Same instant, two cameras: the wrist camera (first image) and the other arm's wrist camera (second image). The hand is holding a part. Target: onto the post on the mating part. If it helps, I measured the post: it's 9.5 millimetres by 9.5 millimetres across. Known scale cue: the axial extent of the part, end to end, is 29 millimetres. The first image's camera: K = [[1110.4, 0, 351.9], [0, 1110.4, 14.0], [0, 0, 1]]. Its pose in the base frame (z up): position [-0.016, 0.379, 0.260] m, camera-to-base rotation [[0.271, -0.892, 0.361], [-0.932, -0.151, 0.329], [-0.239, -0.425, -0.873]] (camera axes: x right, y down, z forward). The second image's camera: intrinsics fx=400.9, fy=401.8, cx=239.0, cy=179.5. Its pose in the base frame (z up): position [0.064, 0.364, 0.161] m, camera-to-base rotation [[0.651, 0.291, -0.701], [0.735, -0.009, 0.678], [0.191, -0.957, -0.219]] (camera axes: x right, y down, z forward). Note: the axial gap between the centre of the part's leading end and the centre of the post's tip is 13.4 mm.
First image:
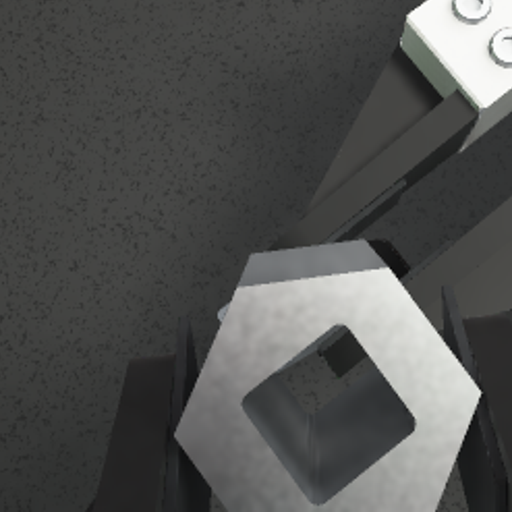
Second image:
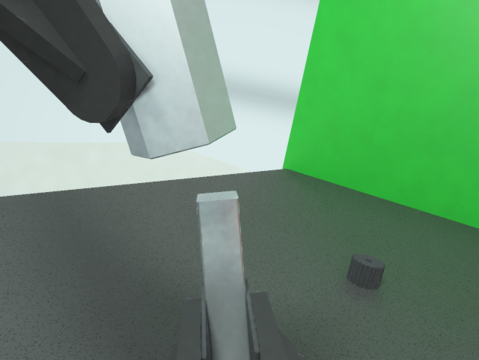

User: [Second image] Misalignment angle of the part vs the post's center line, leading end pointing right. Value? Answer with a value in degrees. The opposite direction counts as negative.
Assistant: +10.3
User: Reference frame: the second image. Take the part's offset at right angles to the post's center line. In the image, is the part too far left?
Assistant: Yes
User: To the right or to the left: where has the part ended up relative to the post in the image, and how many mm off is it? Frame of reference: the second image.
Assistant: To the left, 6.2 mm
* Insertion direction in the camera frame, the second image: [0.08, 0.98, 0.16]
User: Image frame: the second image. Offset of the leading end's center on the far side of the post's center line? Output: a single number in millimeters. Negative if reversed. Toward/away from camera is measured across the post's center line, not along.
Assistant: -5.0
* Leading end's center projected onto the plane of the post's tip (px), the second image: [190, 203]
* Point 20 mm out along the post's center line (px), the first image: [227, 337]
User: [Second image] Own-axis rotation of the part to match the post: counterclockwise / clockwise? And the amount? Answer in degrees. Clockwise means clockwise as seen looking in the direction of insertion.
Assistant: 2.0° counterclockwise
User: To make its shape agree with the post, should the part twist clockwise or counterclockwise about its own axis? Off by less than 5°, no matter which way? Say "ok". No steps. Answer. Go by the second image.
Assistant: ok
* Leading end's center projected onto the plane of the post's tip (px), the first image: [339, 334]
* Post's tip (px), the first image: [271, 321]
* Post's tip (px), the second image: [217, 196]
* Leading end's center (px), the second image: [184, 142]
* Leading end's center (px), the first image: [319, 346]
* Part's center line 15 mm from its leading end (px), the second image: [163, 72]
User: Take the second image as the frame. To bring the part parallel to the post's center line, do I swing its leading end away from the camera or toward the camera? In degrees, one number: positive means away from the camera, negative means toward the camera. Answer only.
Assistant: -6.1
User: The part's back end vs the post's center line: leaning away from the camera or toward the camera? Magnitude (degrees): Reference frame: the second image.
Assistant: 6.1° toward
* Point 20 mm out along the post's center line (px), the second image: [209, 109]
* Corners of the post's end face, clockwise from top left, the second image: [197, 193], [236, 190], [238, 198], [196, 202]
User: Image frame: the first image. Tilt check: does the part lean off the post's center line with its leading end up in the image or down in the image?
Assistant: Up
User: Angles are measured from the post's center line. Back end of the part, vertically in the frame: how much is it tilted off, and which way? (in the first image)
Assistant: 3.8°, down
